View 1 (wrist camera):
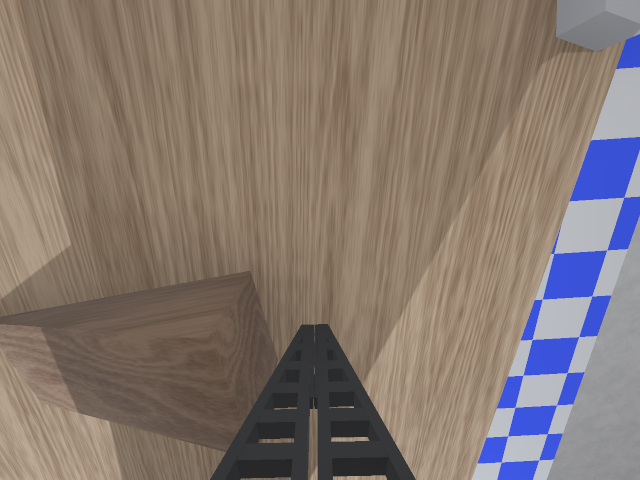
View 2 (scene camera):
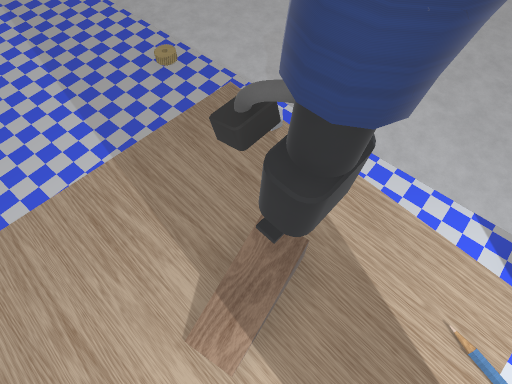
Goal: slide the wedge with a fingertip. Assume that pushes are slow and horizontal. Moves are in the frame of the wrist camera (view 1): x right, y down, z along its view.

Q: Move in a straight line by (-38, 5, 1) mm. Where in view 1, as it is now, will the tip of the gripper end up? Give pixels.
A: (218, 340)

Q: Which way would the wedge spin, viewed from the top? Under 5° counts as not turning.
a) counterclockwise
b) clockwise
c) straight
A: c

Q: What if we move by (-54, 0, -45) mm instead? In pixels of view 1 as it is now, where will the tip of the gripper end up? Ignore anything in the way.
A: (39, 415)

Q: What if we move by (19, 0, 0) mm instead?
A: (363, 329)
